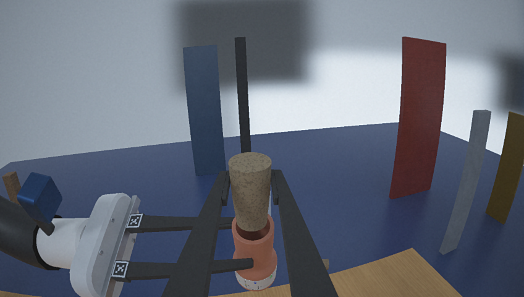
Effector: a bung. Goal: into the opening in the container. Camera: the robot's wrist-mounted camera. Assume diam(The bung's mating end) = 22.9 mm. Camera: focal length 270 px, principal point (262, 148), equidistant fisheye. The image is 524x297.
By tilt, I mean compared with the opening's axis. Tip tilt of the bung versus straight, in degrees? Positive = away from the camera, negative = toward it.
-17°
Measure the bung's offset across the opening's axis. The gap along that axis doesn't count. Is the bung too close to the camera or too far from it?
Too close
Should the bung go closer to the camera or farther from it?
Farther
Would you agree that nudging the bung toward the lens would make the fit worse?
Yes
